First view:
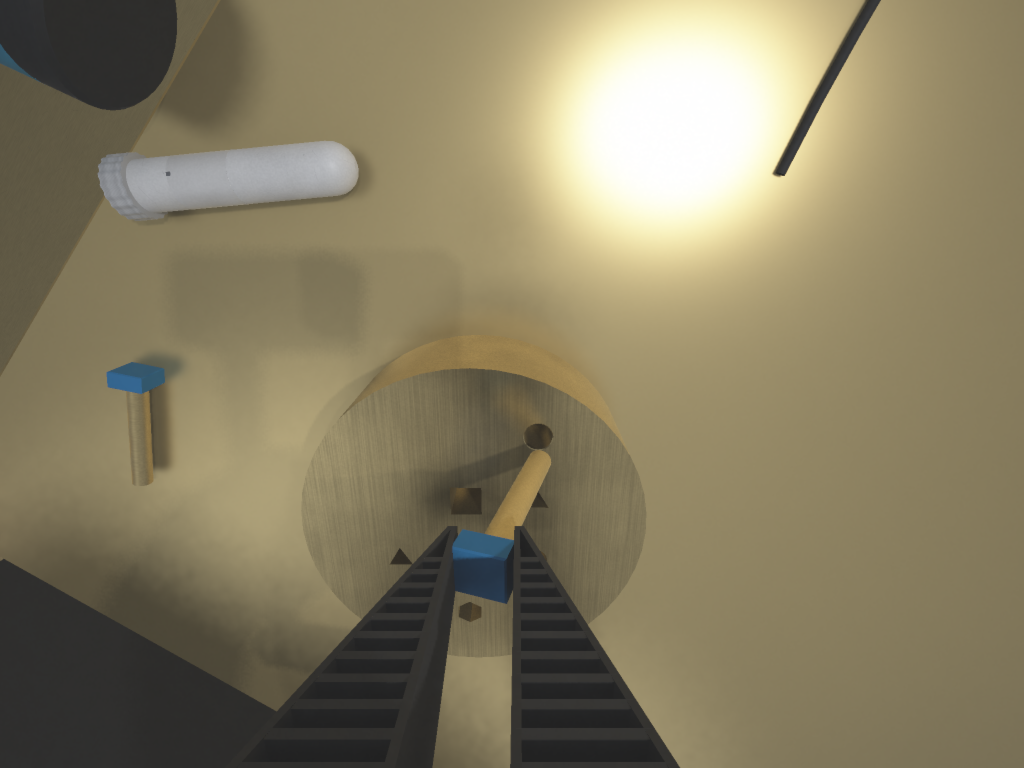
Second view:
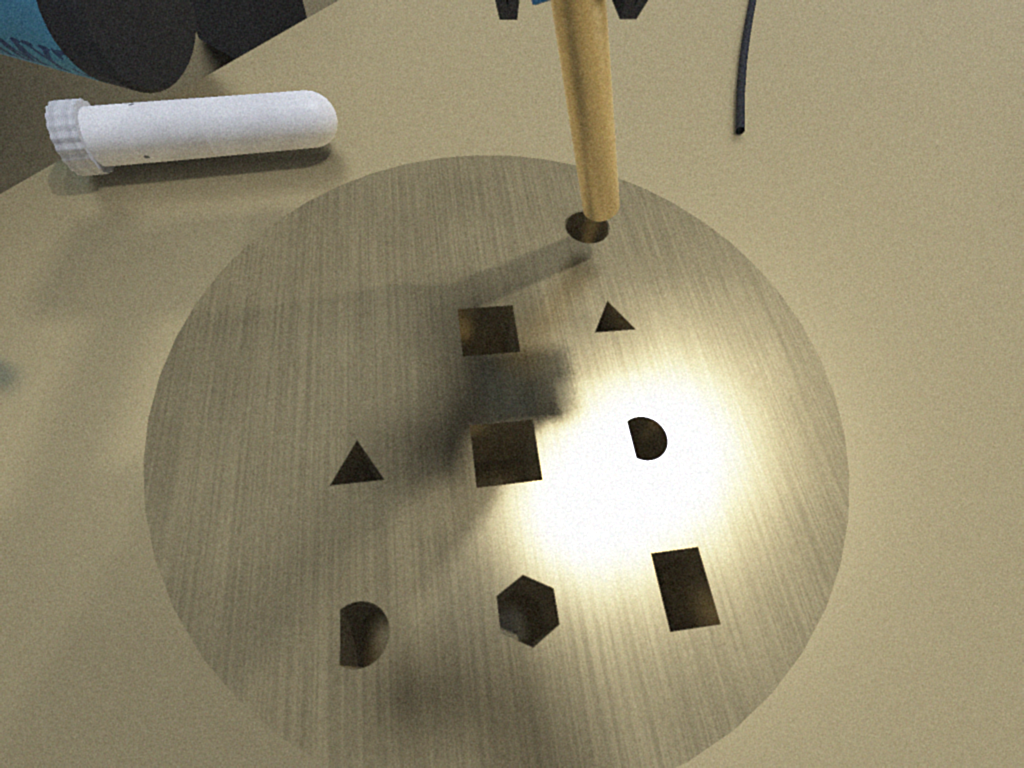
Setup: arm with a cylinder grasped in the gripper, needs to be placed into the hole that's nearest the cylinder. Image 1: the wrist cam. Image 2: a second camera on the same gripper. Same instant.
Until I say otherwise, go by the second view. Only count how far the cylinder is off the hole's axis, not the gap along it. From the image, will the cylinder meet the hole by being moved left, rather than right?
Yes
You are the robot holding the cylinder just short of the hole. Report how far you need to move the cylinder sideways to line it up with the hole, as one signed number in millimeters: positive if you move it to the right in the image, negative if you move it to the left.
-2.1 mm
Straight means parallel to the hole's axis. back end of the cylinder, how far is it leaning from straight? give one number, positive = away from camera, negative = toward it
-9°
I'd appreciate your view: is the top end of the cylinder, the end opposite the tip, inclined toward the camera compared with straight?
Yes
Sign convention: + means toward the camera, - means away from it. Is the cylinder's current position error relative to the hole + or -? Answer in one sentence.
The error is +.
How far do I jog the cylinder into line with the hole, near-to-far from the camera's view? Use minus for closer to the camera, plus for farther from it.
+3.9 mm
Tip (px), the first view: [539, 460]
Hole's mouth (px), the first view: [538, 437]
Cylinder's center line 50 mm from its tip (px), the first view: [495, 545]
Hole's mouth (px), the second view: [587, 226]
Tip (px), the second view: [601, 206]
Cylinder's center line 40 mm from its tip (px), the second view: [584, 51]
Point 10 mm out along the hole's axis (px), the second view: [595, 197]
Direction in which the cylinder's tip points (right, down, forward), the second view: [0.22, 0.40, 0.89]
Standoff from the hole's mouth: 1.11 cm
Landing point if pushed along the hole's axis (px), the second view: [591, 238]
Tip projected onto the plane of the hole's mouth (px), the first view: [538, 446]
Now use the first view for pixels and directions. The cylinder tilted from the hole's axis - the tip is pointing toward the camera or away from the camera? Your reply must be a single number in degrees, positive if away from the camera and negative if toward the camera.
0
